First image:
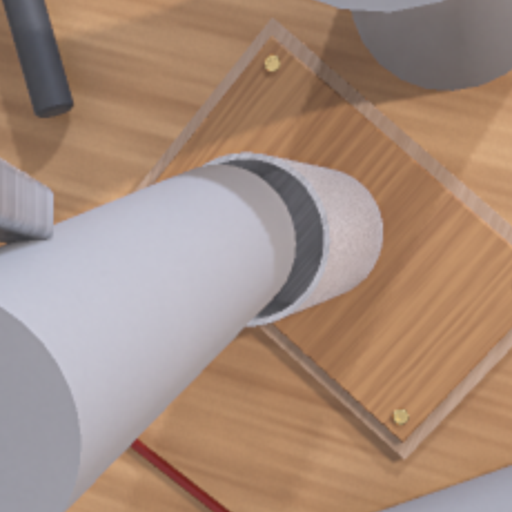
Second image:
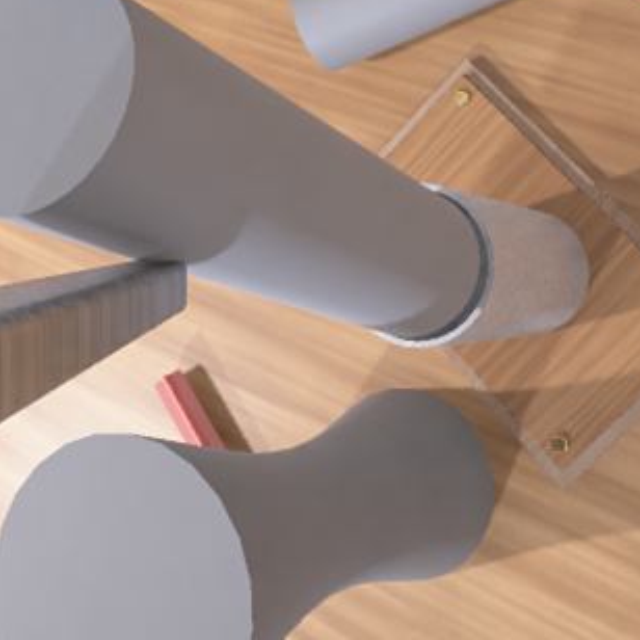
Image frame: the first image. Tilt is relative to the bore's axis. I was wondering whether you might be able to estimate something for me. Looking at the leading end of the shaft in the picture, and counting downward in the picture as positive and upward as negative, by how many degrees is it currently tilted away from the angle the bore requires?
-8°
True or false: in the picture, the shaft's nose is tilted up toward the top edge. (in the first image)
True
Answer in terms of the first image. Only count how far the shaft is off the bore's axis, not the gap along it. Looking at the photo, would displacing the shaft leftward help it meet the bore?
No
